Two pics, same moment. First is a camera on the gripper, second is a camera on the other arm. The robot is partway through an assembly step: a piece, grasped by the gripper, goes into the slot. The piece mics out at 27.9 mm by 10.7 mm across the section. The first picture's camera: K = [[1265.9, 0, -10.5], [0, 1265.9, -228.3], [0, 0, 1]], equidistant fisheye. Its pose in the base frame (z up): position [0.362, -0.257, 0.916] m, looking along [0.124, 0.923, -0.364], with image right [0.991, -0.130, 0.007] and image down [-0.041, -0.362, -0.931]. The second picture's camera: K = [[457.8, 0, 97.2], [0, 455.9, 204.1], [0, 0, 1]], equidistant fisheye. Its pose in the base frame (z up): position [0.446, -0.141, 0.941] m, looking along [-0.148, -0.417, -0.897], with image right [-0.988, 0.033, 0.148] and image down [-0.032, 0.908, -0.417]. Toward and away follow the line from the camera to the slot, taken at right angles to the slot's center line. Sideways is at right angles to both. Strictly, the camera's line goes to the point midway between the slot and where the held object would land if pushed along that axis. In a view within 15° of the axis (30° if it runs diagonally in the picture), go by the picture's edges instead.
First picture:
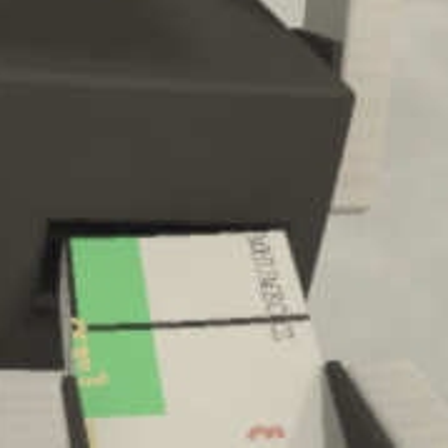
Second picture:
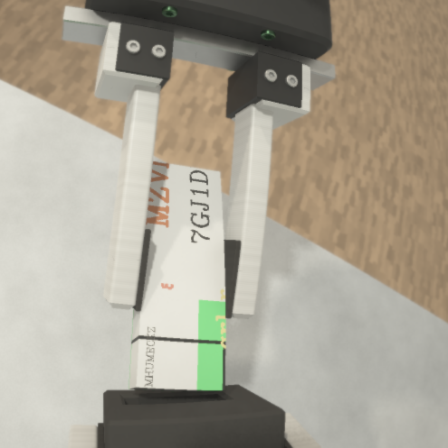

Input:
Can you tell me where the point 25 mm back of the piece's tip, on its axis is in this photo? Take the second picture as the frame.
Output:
(179,313)

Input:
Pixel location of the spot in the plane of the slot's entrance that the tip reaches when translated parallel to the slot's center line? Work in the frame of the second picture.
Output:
(176,399)

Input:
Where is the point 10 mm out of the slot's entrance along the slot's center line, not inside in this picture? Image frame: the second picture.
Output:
(175,366)

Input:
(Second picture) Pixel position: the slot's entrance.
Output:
(174,397)

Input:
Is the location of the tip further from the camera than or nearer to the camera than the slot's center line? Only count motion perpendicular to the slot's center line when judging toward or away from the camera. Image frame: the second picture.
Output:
nearer

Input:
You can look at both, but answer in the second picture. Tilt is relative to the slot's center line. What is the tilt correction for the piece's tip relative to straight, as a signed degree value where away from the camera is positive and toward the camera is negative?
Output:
+15°

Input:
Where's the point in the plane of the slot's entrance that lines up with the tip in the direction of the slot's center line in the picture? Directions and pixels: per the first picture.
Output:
(165,255)

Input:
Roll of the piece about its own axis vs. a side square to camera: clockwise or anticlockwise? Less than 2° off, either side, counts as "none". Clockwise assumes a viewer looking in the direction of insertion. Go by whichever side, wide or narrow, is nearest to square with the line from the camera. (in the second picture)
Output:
anticlockwise

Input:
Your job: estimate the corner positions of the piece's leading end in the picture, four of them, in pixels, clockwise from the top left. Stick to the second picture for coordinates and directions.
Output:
(128,389), (136,387), (225,390), (211,392)

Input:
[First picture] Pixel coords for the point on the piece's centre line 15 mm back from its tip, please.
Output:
(187,352)

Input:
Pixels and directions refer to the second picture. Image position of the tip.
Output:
(176,390)

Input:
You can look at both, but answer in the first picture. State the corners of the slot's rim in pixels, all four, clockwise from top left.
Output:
(50,225), (283,229), (261,320), (33,319)

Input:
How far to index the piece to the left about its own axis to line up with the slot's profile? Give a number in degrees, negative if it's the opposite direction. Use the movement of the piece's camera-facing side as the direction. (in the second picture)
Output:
8

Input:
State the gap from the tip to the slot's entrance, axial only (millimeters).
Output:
2.9

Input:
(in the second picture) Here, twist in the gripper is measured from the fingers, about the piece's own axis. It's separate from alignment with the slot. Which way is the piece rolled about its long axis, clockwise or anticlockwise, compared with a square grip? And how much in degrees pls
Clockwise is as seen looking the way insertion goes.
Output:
0°

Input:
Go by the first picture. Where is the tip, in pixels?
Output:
(171,266)

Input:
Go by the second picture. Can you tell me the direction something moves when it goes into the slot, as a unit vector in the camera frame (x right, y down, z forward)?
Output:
[0.00, 0.98, -0.21]

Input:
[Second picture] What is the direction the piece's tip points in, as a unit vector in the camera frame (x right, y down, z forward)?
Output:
[-0.08, 0.89, -0.45]

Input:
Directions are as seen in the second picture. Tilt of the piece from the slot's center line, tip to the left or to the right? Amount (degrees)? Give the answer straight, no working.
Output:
2° left

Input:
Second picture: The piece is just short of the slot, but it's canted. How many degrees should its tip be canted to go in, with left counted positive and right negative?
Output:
-2°

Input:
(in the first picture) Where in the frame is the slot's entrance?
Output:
(160,275)

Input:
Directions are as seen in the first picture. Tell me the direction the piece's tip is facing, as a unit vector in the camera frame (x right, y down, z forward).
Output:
[-0.02, -0.38, 0.92]
